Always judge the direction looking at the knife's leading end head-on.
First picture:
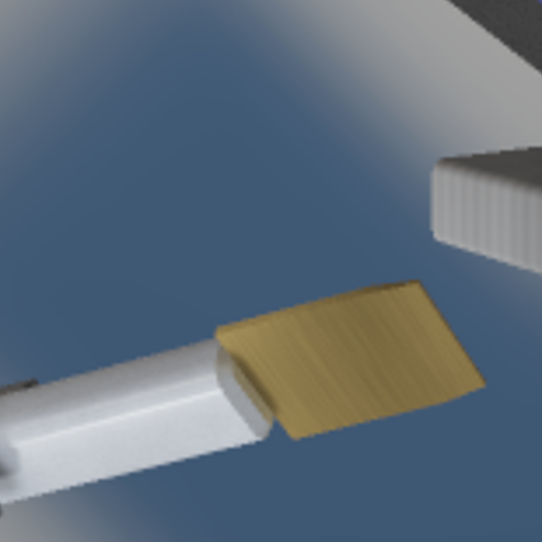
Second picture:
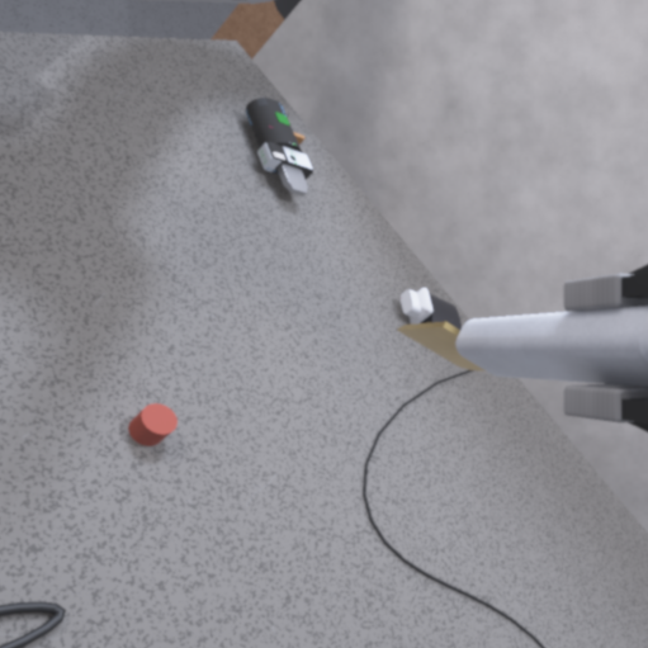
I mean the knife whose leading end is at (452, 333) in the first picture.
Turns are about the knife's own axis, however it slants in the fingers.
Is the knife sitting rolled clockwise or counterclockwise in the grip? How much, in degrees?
29° counterclockwise

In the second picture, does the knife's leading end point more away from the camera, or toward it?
away
